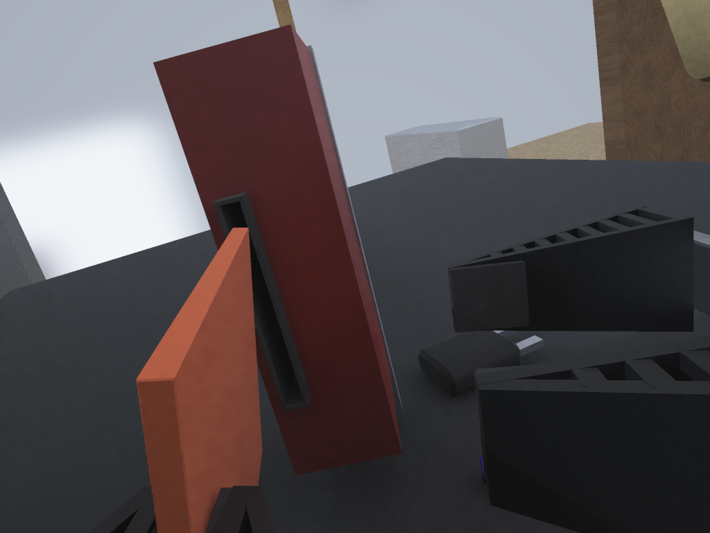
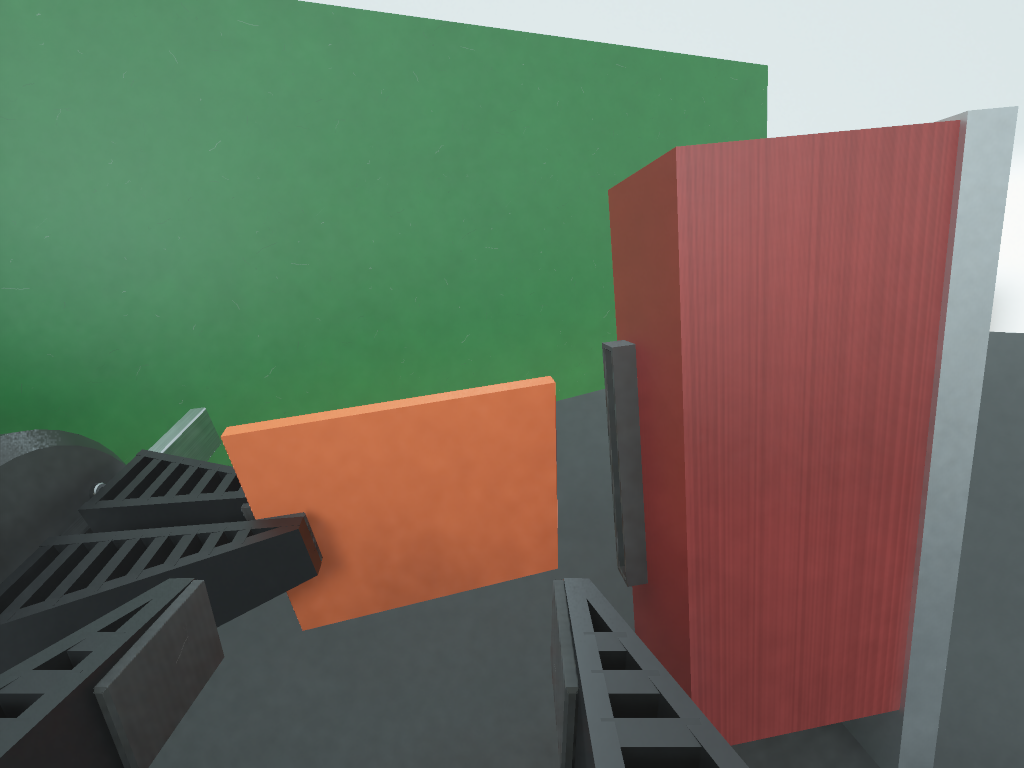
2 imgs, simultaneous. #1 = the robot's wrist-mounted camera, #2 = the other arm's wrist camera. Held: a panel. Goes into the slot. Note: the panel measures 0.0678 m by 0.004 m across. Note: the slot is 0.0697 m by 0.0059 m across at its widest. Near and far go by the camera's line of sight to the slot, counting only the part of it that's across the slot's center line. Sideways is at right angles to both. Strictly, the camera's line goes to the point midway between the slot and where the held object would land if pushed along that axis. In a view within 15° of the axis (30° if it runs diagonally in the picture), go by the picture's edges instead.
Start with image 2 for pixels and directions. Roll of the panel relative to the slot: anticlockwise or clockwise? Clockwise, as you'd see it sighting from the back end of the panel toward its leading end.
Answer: Clockwise

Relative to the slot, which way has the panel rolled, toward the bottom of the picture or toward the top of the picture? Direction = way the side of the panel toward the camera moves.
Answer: Down

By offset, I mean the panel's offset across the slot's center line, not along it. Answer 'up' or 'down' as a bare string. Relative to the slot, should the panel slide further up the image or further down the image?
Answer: up

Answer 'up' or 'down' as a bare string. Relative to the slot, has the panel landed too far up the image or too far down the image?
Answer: down

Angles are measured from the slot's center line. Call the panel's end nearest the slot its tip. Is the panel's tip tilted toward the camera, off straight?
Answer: No.

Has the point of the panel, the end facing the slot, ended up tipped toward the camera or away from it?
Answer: Away from it

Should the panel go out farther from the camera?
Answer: No

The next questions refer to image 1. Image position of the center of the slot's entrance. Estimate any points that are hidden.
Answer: (264, 311)

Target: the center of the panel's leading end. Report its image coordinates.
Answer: (248, 346)

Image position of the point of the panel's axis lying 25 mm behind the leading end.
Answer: (237, 394)

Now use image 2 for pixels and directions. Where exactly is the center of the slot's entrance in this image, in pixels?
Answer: (615, 468)

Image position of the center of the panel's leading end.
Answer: (555, 482)

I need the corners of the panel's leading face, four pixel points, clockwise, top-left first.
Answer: (550, 375), (555, 382), (558, 568), (554, 558)

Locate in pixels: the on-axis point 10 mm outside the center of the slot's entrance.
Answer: (581, 473)

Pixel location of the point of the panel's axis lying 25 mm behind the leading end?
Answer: (470, 499)

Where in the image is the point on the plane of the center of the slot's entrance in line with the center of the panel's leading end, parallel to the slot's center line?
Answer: (612, 473)

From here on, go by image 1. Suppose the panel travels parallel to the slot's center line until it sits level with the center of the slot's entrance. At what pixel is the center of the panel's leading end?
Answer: (260, 320)

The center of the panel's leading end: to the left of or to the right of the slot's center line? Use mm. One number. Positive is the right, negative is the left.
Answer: 0

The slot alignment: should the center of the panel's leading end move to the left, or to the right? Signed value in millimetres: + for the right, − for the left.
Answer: 0
